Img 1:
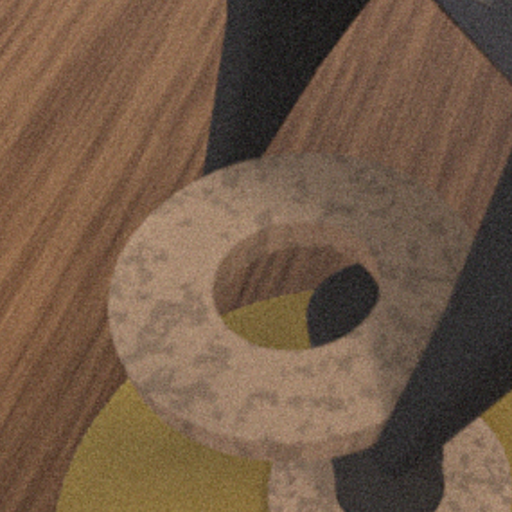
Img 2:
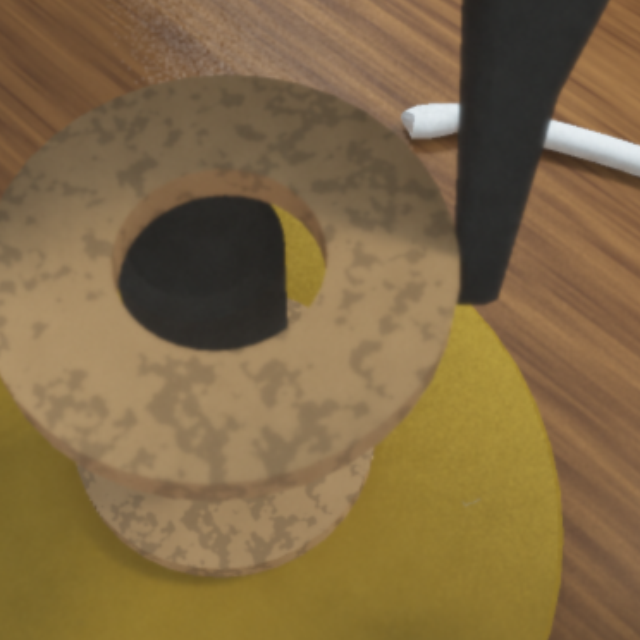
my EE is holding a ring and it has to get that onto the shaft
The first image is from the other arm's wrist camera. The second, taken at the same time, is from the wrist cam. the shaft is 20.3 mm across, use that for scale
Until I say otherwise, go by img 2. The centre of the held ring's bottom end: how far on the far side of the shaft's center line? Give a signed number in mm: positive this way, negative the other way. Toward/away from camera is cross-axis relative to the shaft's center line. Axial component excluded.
-12.8
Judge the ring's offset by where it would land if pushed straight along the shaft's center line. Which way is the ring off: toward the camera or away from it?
Toward the camera, 12.8 mm.
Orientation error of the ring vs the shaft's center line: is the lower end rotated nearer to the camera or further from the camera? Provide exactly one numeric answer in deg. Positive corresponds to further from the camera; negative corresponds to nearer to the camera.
-0.8
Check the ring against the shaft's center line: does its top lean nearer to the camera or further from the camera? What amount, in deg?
Further, 0.8°
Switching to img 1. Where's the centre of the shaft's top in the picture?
(374, 304)
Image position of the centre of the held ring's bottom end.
(300, 307)
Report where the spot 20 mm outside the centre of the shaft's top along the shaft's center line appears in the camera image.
(365, 197)
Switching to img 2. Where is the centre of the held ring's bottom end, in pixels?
(222, 279)
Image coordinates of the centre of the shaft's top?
(196, 235)
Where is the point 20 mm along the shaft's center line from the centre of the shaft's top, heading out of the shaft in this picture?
(179, 126)
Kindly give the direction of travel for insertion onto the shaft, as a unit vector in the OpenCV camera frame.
[0.00, 0.53, 0.85]
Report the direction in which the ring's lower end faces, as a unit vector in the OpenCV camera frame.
[0.00, 0.54, 0.84]
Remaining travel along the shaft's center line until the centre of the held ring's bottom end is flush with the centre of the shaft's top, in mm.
10.9 mm
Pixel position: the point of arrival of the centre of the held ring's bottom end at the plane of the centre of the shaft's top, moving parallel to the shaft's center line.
(228, 330)
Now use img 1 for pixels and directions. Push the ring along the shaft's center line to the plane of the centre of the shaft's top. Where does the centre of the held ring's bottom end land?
(310, 359)
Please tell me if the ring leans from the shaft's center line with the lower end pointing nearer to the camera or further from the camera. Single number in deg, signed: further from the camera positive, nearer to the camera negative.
-0.3
